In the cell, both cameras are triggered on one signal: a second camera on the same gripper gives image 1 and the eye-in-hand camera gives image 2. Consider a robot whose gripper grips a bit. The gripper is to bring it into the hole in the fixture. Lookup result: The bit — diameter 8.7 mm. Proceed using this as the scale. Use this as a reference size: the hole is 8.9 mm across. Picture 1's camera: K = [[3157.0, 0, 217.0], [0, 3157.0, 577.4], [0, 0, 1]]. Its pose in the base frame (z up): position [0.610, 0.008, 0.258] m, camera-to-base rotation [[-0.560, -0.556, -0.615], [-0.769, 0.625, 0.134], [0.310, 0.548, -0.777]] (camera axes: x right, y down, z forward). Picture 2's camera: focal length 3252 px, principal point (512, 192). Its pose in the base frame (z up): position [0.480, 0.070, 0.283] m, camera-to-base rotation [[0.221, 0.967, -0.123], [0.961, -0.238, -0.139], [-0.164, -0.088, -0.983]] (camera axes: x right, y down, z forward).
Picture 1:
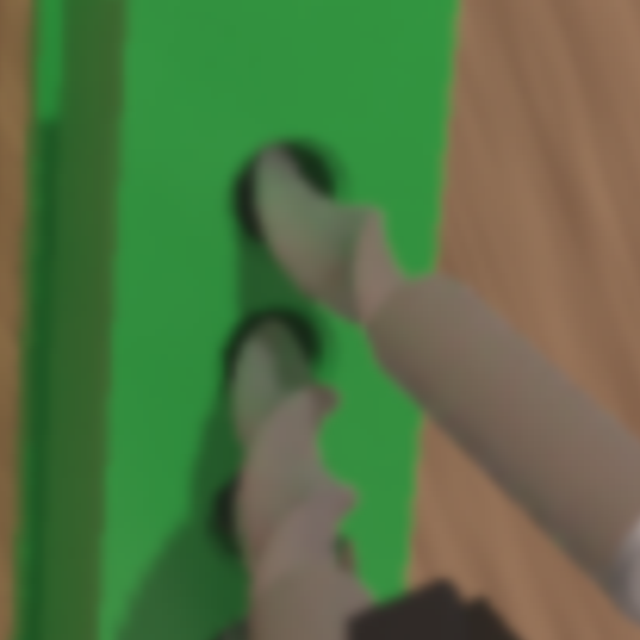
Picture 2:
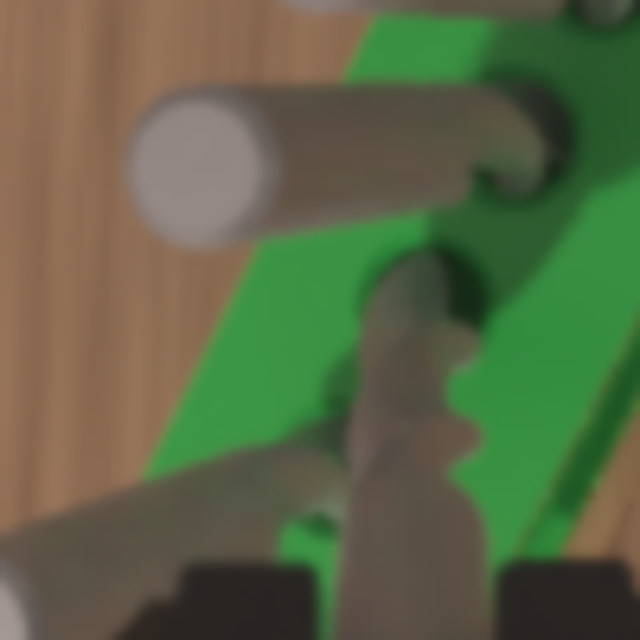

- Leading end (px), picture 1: (282, 366)
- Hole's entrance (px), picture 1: (277, 362)
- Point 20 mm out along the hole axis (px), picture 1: (364, 457)
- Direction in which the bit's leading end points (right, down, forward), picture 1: [-0.02, -0.39, 0.92]
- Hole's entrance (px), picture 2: (426, 305)
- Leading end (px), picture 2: (421, 306)
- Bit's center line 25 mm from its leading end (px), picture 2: (418, 403)
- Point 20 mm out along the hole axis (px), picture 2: (350, 326)
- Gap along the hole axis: 1.0 mm
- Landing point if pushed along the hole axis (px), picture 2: (424, 305)
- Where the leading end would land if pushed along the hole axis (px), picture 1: (278, 362)

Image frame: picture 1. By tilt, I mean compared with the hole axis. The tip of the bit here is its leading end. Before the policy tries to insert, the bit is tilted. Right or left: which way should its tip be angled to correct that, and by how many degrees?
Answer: Left, 17 degrees

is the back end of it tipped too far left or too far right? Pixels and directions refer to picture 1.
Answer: left

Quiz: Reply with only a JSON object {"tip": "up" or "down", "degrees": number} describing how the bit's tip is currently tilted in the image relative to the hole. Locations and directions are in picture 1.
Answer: {"tip": "down", "degrees": 4}

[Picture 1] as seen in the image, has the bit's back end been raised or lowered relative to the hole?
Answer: it's been raised.
